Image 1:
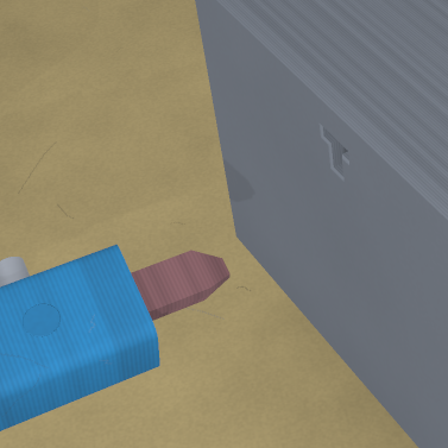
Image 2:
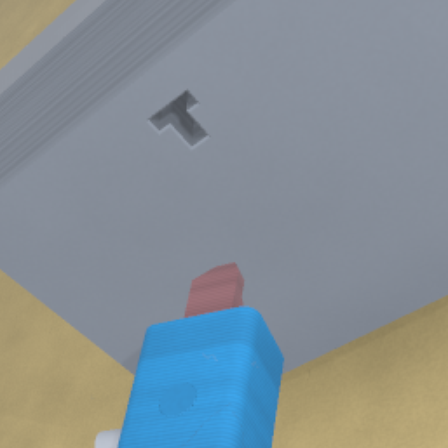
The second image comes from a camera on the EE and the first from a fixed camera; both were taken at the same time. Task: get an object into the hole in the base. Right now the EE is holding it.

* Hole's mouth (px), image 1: (335, 156)
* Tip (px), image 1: (226, 271)
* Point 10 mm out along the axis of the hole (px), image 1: (279, 183)
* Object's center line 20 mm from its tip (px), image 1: (99, 320)
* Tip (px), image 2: (229, 271)
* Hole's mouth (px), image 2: (183, 125)
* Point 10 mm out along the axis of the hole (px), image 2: (179, 167)
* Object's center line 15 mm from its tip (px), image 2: (213, 351)
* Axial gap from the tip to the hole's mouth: 21.0 mm
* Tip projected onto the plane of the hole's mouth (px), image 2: (233, 178)
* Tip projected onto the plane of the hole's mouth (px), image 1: (341, 211)
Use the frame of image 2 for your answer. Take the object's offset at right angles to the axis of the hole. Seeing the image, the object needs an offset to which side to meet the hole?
The left
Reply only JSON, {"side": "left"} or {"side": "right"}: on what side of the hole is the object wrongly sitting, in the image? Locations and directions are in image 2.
{"side": "right"}
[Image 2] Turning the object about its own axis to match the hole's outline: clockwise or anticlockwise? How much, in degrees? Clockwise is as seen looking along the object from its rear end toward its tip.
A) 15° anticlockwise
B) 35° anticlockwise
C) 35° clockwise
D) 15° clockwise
A
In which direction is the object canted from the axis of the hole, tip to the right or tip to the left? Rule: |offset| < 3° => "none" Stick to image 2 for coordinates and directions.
Right
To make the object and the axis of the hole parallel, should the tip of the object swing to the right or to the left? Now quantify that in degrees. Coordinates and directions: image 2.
Left, 6°
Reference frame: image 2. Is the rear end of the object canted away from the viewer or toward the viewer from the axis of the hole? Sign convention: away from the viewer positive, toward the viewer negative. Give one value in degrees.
3
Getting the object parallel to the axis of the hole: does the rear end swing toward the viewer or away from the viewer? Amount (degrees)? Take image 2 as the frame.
Toward, 3°
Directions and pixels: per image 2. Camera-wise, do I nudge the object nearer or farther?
nearer
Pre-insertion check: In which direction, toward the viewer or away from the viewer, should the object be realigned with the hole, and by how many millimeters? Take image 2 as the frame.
Toward the viewer, 8.7 mm
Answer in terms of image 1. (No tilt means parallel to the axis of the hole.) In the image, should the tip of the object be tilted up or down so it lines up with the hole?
up
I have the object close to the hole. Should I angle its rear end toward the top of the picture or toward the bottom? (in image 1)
Bottom
